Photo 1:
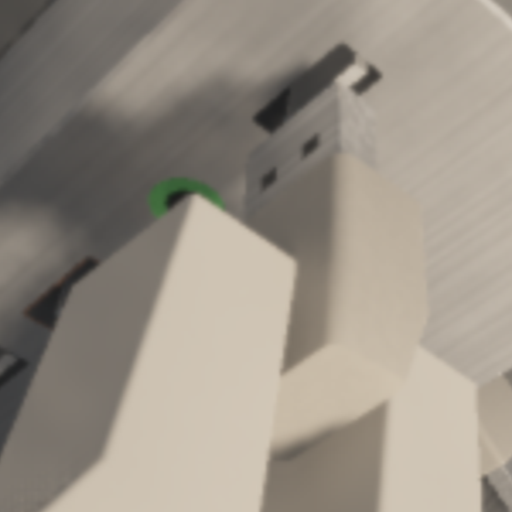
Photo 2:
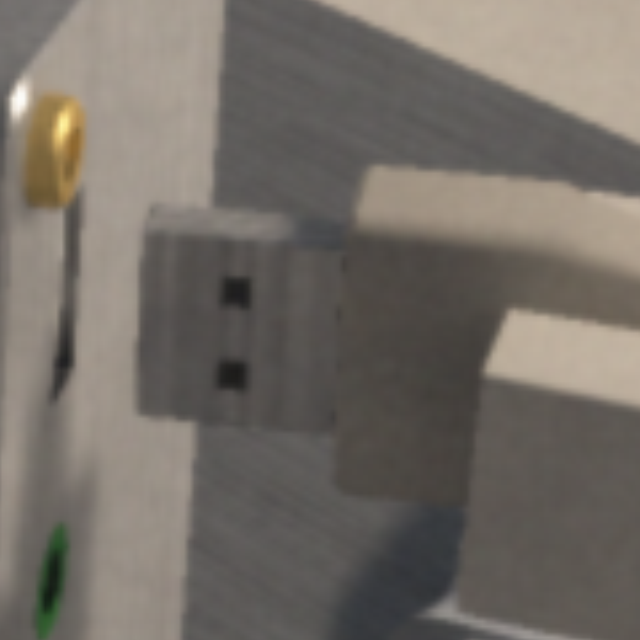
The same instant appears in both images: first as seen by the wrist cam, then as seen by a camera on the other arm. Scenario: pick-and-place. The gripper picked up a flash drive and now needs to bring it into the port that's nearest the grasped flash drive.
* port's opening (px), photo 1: [316, 97]
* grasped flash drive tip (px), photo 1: [310, 130]
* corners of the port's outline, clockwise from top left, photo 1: [249, 119], [341, 40], [385, 75], [293, 150]
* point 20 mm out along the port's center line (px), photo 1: [294, 256]
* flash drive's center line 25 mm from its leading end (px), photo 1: [307, 356]
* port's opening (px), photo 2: [67, 295]
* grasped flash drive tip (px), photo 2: [143, 309]
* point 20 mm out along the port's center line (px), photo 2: [400, 349]
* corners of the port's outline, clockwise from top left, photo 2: [84, 181], [73, 373], [50, 409], [61, 214]
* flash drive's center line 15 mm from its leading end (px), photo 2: [398, 334]
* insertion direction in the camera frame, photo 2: [-0.95, -0.14, 0.26]
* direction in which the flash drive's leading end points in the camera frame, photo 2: [-0.98, -0.08, 0.20]
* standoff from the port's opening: 5 mm
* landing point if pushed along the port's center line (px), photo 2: [66, 296]
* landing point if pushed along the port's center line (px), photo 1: [314, 97]

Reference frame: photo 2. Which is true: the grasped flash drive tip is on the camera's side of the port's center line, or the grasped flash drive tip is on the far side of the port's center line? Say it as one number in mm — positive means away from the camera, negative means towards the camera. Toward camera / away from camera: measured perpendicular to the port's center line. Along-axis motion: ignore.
0

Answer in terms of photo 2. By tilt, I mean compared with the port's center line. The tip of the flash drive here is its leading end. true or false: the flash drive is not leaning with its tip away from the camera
true

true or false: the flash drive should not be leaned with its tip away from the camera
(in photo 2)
false

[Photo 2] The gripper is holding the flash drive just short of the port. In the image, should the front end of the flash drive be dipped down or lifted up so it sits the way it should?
up

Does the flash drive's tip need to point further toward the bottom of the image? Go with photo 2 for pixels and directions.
No

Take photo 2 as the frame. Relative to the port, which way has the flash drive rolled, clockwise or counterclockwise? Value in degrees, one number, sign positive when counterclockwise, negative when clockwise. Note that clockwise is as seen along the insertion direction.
-1.2

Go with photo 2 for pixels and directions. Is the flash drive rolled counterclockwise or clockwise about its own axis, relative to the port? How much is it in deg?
clockwise, 1.2 degrees

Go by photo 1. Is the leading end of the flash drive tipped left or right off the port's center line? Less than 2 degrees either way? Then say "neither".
left

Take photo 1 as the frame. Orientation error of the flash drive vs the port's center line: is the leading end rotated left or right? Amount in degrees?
left, 4.9 degrees
